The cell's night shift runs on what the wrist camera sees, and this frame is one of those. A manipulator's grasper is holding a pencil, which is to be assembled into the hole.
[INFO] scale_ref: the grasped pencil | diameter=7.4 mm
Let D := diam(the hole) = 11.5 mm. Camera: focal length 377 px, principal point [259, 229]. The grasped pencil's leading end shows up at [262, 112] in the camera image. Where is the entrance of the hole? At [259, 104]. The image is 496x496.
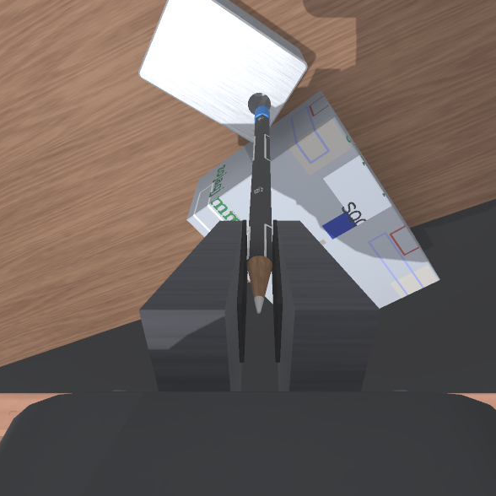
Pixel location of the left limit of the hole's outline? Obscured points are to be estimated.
[247, 104]

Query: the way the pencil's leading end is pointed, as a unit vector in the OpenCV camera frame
[0.01, -0.59, 0.81]

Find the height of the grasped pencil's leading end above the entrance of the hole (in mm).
7 mm

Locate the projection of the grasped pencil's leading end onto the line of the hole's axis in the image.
[259, 108]

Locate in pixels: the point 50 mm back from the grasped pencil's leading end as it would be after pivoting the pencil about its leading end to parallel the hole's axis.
[262, 152]

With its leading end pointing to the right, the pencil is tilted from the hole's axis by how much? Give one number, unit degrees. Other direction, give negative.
1

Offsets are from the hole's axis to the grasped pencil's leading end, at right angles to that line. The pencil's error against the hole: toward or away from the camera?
Away

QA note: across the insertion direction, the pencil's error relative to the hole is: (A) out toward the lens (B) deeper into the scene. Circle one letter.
B

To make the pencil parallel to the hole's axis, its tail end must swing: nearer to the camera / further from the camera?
nearer

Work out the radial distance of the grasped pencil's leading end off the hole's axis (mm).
3 mm
